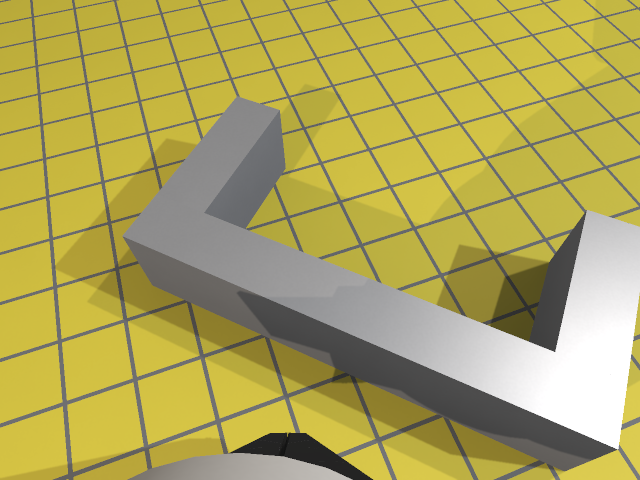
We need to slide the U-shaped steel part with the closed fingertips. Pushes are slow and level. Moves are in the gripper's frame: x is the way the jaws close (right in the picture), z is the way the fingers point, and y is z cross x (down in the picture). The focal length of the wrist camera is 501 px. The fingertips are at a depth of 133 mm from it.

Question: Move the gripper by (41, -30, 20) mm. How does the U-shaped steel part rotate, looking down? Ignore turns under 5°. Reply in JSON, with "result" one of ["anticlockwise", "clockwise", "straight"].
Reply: {"result": "anticlockwise"}

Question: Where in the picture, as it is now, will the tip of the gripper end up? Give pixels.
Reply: (425, 313)

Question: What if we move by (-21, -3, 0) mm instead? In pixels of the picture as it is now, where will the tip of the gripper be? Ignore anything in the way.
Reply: (207, 429)

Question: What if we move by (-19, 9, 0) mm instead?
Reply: (215, 476)

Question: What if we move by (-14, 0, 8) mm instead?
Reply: (241, 428)

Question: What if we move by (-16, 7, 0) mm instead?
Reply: (226, 467)
